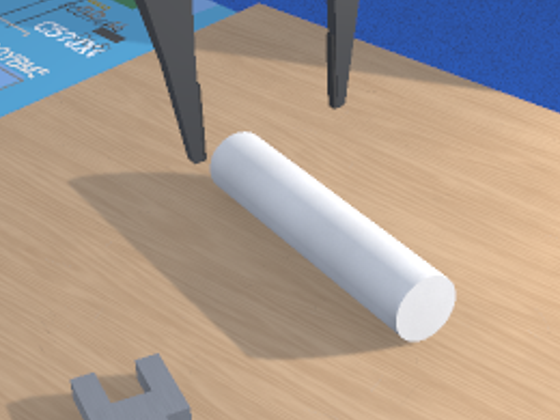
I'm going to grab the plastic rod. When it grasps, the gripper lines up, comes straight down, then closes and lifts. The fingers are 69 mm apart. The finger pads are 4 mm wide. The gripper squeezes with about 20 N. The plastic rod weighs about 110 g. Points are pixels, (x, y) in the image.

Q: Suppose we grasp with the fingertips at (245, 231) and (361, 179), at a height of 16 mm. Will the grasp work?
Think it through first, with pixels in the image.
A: Way in: clear.
The fingers overlap it by 16 mm from their tips.
Width at the pads: 31 mm
Once gripped, the pads press on it about 5° from head-on.
Weight: about 110 g
Center of mass: (324, 228), 23 mm horizontally from the middle of where it's gripped
The pads can hold that.
Answer: Yes.
